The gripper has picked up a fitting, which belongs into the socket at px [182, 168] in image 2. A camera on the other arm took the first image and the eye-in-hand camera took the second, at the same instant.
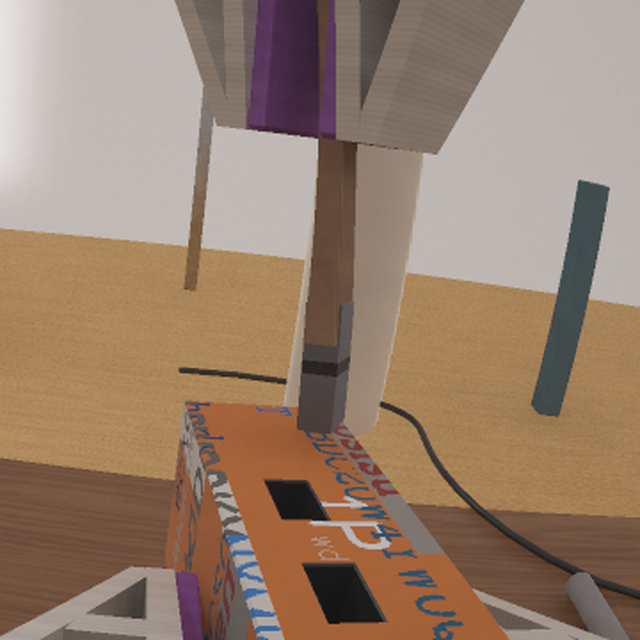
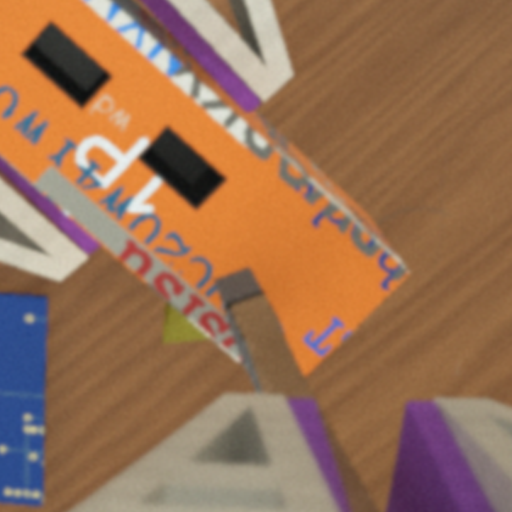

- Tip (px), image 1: [321, 425]
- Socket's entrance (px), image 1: [295, 498]
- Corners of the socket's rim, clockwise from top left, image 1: [265, 479], [306, 481], [328, 519], [283, 518]
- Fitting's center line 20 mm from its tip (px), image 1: [337, 171]
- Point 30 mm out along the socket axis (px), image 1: [357, 37]
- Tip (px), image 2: [240, 302]
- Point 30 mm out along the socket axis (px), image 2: [207, 330]
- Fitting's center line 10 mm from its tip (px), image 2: [273, 367]
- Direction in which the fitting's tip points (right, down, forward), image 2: [-0.09, -0.20, 0.98]
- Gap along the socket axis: 2 mm
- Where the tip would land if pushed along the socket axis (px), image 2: [238, 294]
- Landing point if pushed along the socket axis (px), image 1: [317, 444]

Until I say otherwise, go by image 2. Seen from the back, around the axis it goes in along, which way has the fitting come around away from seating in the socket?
Clockwise

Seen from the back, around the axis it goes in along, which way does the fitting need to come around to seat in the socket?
Counterclockwise

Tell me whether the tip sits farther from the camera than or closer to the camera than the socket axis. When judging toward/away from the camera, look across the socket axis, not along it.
Farther

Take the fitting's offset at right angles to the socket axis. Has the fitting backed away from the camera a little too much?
Yes

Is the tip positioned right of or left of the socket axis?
Right

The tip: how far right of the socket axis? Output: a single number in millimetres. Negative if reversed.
2

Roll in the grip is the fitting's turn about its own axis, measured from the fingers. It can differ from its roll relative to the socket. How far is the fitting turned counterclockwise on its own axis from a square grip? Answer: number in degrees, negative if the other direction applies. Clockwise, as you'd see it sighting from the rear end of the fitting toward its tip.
21.6

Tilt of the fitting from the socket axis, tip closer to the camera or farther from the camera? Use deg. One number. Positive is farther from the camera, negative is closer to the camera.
-5.6

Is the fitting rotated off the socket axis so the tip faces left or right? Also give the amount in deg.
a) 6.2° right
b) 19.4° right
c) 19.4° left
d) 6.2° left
d

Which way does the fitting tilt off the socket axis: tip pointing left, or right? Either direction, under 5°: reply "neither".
Left

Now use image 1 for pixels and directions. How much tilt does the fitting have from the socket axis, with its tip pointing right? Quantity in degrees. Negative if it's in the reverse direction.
4.4

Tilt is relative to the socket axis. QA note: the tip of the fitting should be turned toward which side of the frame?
Left

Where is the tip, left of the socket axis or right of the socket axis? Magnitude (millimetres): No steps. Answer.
Right, 1 mm

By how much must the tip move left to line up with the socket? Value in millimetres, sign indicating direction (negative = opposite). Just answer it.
1
